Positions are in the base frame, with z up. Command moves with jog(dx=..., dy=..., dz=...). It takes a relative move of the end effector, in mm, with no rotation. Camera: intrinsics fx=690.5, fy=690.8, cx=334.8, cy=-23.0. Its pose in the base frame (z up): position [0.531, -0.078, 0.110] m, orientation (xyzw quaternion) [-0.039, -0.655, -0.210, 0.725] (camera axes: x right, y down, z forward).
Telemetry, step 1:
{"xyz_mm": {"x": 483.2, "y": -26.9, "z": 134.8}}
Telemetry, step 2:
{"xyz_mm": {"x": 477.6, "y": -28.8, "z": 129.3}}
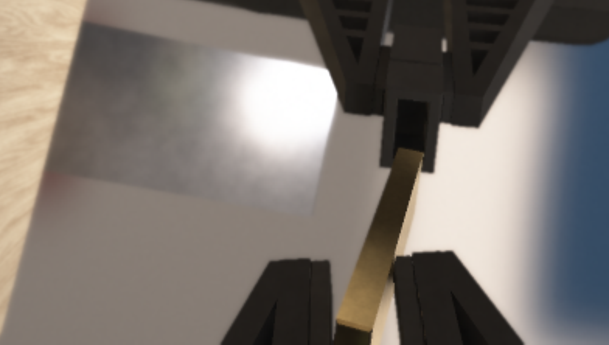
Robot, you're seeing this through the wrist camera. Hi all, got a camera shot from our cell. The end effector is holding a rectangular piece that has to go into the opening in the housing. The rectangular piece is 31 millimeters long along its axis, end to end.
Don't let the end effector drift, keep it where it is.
jog(dx=0.0, dy=0.0, dz=0.0)

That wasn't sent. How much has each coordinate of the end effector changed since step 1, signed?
{"x": -5.6, "y": -1.9, "z": -5.5}

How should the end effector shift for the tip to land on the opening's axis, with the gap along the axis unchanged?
jog(dx=0.0, dy=-0.4, dz=-0.1)
